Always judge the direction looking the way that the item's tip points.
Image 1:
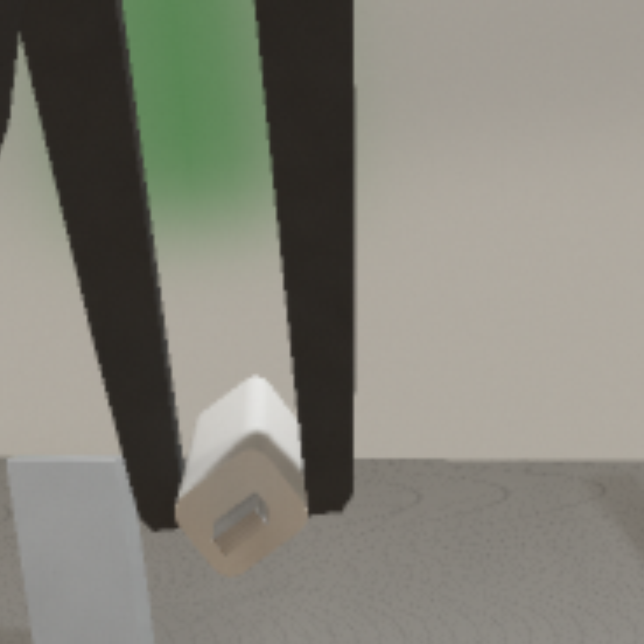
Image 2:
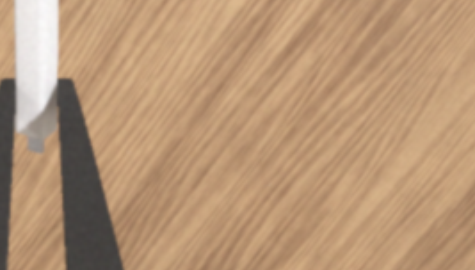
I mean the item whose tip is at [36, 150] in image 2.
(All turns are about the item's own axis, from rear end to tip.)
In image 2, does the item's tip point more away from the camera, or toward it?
Away
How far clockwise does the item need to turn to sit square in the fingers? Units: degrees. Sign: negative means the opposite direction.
-31
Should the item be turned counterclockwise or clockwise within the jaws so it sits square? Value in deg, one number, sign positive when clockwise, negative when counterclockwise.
-31
